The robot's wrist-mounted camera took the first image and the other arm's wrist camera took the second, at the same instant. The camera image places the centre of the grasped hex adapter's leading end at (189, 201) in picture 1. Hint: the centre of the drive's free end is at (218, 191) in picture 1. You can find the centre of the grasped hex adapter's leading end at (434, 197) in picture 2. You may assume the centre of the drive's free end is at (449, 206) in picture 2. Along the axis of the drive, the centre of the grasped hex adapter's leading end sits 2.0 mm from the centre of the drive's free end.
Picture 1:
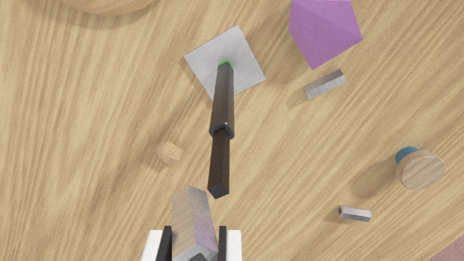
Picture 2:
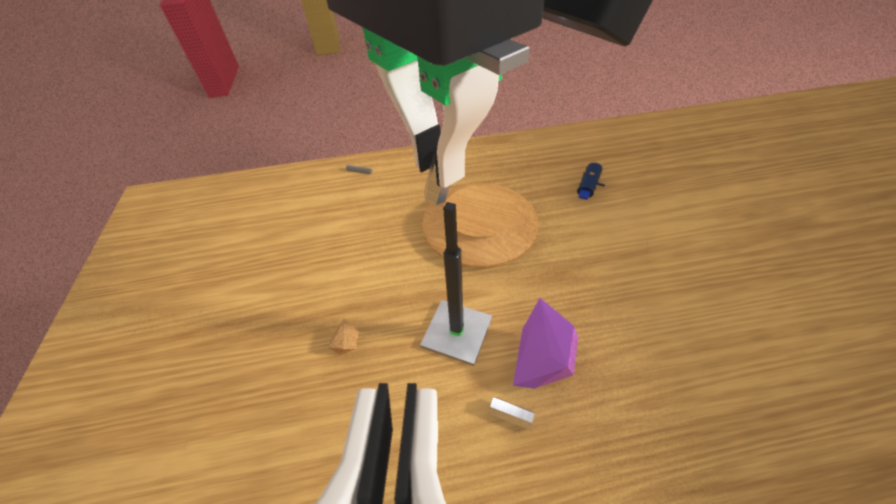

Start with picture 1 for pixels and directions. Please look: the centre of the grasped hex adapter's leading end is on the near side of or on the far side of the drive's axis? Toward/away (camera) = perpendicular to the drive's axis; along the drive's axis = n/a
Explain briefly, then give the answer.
Picture 1: leading end at (189, 201), drive at (218, 191)
Picture 2: leading end at (434, 197), drive at (449, 206)
Let g be the gap along the axis, d the offset away from picture 1's camera, and s the offset to the right in picture 1
s ≈ -10.2 mm
In picture 1 it looks 4.5 mm out along the axis: 0.66 g + 0.75 d + 0.05 s = 4.5
In picture 2 it looks 5.9 mm out along the axis: 0.73 g - 0.33 d - 0.59 s = 5.9
Solving: g = 2.0 mm, d = 4.9 mm
=> Far side

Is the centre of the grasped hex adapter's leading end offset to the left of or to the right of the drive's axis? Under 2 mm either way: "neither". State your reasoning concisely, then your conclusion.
Leading end at (189, 201), drive at (218, 191)
Gap along the axis ≈ 2.0 mm
Pushed straight on, it lands at (190, 198)
Its miss has a component of 26.9 px left
Scale that way ≈ 2.64 px/mm
Offset = 26.9 / 2.64 = 10.2 mm
=> Left

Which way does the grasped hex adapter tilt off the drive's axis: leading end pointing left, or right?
Left

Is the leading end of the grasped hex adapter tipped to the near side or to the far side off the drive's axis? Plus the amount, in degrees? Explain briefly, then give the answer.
If it were straight, the grasped hex adapter would be seen about 44° from end-on
It's seen about 31° from end-on
Its rear end leans 44 - 31 = 13° to the near side, so its leading end points to the far side
=> 13 deg to the far side
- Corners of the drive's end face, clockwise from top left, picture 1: (206, 188), (221, 182), (229, 193), (215, 199)
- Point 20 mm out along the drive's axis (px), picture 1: (215, 233)
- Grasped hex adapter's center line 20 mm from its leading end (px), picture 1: (193, 235)
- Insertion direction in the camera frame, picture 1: [0.00, -0.49, 0.87]
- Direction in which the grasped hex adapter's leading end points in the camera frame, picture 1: [-0.20, -0.30, 0.93]
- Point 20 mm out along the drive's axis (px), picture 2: (448, 180)
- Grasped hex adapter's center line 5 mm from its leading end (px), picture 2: (435, 191)
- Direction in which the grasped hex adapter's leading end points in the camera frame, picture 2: [-0.23, 0.61, 0.75]
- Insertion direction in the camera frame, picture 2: [0.05, 0.65, 0.76]
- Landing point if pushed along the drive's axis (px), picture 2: (434, 199)
